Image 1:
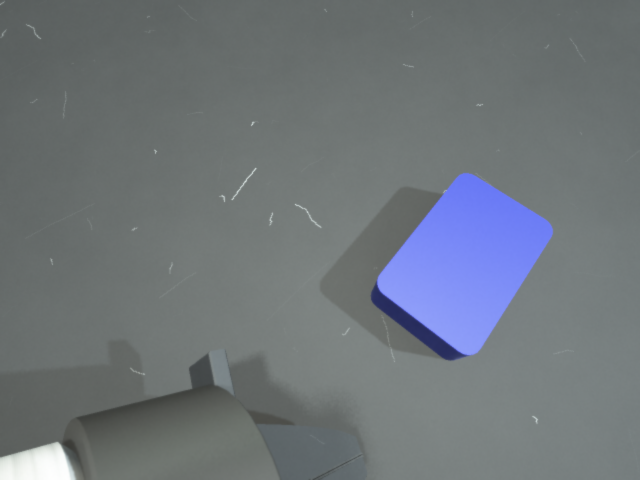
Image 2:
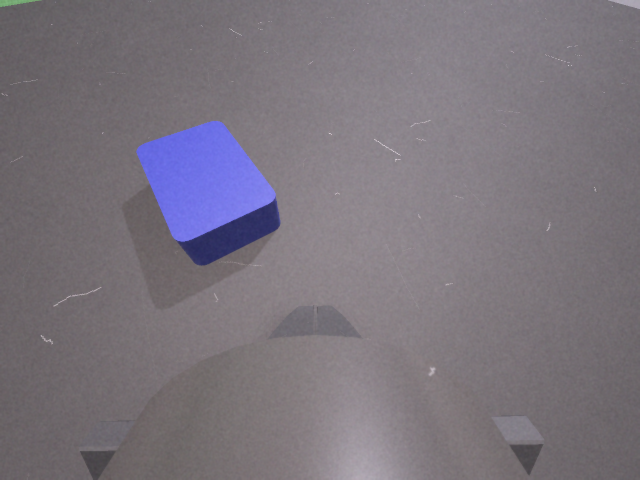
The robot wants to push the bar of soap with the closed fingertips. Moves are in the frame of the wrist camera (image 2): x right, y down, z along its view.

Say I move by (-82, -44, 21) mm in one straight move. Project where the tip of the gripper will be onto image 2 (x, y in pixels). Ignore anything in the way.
(139, 216)

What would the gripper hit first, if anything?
The bar of soap

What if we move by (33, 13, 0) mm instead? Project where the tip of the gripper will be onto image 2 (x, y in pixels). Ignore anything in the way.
(399, 357)

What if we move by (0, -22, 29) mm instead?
(316, 260)
